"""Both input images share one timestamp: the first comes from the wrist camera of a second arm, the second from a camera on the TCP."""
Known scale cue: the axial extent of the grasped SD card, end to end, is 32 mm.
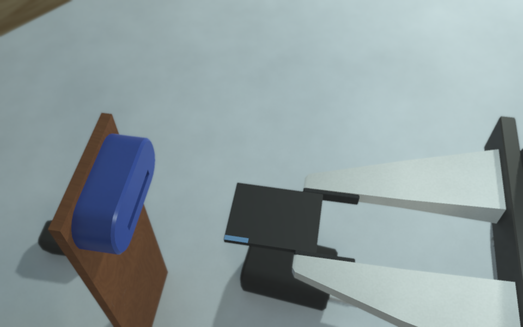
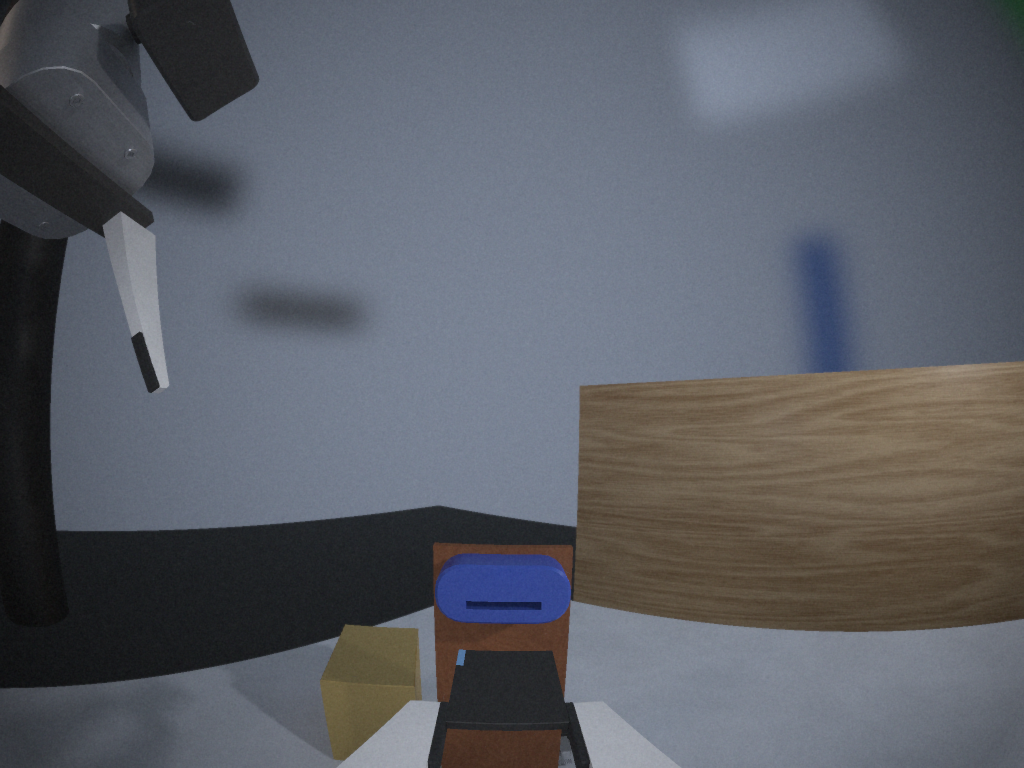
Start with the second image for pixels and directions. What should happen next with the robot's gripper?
It's lined up and straight, so slide it straight in.
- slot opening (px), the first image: (138, 199)
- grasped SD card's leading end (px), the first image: (230, 211)
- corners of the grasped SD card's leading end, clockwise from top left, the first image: (236, 182), (237, 185), (223, 242), (223, 239)
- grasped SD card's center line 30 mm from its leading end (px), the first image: (313, 223)
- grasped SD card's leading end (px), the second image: (505, 654)
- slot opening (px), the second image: (503, 606)
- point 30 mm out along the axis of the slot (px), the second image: (505, 647)
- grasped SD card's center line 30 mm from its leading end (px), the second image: (507, 721)
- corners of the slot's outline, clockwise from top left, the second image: (466, 601), (541, 602), (541, 609), (466, 608)
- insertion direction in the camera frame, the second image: [-0.03, 0.11, 0.99]
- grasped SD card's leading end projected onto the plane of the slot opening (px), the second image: (504, 605)
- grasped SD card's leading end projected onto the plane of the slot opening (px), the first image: (138, 198)
